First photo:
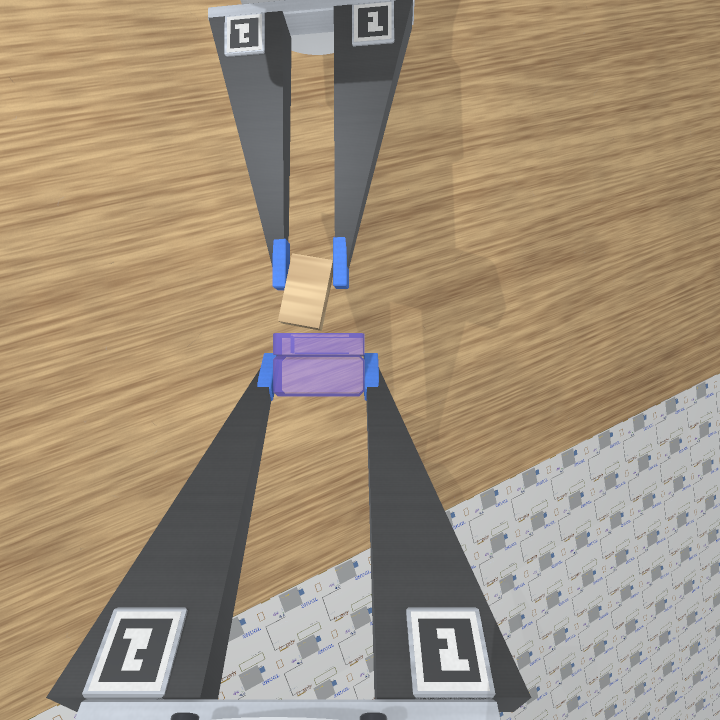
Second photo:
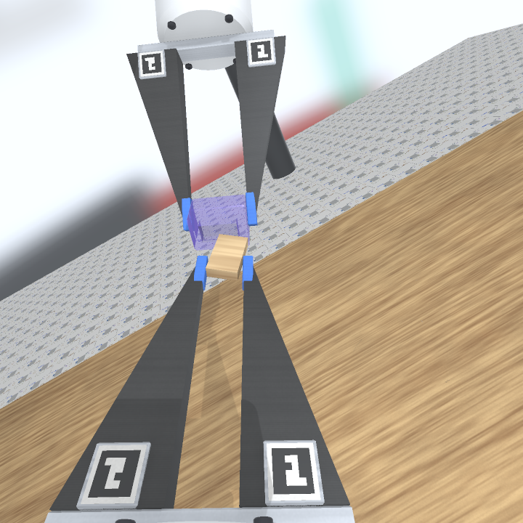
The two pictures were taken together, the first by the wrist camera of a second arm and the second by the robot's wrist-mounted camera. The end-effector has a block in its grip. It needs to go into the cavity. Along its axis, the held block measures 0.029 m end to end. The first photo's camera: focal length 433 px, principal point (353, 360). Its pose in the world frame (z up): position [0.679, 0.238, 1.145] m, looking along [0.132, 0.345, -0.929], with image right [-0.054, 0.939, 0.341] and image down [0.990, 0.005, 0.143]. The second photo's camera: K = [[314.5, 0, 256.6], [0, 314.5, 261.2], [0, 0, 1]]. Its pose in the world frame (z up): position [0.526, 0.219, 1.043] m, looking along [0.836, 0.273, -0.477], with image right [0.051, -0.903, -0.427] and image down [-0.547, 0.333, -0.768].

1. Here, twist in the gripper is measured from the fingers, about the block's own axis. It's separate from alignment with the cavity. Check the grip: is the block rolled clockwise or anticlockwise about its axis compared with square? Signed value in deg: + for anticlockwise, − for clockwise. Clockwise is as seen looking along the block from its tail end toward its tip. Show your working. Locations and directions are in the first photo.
Across its tip, its midline runs from (280, 322) to (320, 329)
Square in the fingers, that would run from (280, 322) to (320, 329)
So it's rolled about 0°
So: 0
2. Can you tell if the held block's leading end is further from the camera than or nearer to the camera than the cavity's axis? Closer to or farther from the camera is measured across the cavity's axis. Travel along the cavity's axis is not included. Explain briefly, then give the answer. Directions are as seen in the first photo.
The first photo: tip at (300, 325), cavity at (320, 335)
The second photo: tip at (233, 240), cavity at (219, 233)
Let g be the gap along the axis, d the offset away from the first photo's camera, and s the offset to the right in the first photo
s ≈ -8.5 mm
In the first photo it looks 4.0 mm out along the axis: 1.0 g - 0.08 d = 4.0
In the second photo it looks 3.0 mm out along the axis: 0.6 g + 0.74 d + 0.29 s = 3.0
Solving: g = 4.3 mm, d = 3.9 mm
So: further
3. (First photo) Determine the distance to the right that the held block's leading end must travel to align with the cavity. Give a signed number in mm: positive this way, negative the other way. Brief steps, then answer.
Tip at (300, 325), cavity at (320, 335)
Gap along the axis ≈ 4.4 mm
Pushed straight in, it lands at (300, 336)
Its miss has a component of 20.7 px to the left
Scale that way ≈ 2.45 px/mm
Offset = 20.7 / 2.45 = 8.4 mm
So: +8.4
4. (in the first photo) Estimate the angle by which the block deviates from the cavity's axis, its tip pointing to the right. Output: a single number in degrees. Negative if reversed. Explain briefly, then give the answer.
Tip at (300, 325)
20 mm back along its center line: (309, 279)
If it were straight, that would be at (300, 277)
The difference has a component of 9.5 px to the right
At about 2.42 px/mm, that's 9.5 / 2.42 = 3.9 mm
Its tail end leans asin(3.9 / 20) = 11° that way, so its tip points to the left
So: -11
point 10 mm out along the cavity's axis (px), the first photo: (320, 311)
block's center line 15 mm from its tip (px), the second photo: (227, 257)
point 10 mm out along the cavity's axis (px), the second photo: (217, 243)
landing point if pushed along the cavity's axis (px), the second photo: (234, 235)
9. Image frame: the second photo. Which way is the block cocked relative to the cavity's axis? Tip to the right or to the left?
right
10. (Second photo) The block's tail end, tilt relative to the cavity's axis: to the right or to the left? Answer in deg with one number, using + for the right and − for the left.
-10
